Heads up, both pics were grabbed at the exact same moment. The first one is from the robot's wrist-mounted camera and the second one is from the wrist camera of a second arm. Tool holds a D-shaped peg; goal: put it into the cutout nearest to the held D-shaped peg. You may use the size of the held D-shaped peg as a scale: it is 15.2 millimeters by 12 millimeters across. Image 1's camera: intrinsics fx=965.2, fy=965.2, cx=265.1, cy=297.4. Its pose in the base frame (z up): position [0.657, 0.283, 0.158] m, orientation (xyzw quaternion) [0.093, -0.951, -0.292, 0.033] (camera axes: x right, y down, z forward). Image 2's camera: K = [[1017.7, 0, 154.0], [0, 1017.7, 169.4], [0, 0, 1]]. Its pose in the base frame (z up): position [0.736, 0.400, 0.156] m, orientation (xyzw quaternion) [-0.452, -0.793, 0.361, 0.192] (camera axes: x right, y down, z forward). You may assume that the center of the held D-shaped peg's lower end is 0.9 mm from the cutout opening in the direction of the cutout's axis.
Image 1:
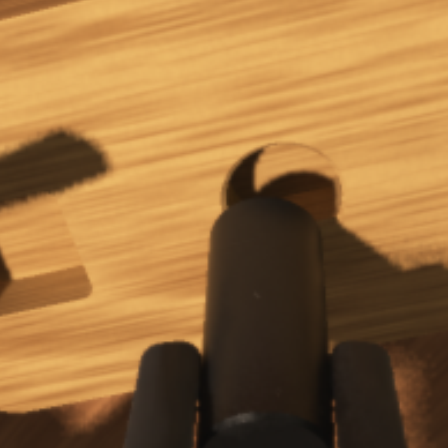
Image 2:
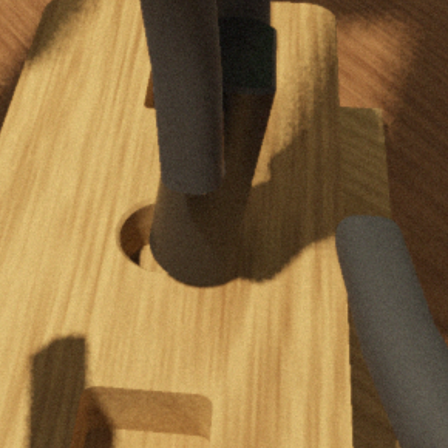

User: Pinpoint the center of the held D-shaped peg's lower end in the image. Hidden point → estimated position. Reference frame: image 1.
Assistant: [265, 239]
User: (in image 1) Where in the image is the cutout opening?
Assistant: [284, 200]
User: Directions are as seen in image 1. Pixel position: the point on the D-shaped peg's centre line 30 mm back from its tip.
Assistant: [265, 407]
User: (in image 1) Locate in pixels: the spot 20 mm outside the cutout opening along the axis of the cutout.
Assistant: [288, 282]
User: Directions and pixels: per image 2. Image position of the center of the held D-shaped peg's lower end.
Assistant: [198, 247]
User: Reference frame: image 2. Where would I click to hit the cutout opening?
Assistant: [169, 232]
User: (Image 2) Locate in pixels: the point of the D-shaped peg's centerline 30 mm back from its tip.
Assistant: [232, 98]
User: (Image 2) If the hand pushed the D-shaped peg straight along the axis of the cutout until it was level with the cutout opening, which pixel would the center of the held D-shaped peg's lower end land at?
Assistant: [198, 252]
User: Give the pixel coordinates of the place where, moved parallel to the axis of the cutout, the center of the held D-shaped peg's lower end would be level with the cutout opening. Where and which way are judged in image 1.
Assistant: [265, 235]
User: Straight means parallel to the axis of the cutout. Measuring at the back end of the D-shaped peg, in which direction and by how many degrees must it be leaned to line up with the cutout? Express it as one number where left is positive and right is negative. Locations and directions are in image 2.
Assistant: +8°
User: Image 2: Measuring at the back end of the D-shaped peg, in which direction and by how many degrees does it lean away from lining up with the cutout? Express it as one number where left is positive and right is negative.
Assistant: -8°
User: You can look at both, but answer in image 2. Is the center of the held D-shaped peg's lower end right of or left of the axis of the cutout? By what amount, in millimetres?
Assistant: right, 4.4 mm
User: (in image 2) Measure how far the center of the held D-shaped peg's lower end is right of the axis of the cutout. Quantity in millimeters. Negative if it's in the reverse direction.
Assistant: 4.4
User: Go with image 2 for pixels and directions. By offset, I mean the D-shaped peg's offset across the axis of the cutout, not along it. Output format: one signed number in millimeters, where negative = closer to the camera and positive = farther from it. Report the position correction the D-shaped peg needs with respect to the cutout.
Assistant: 4.1
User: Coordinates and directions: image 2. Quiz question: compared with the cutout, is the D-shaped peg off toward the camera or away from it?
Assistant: Toward it
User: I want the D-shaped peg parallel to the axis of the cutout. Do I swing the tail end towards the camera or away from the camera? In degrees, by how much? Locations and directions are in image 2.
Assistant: away, 3°
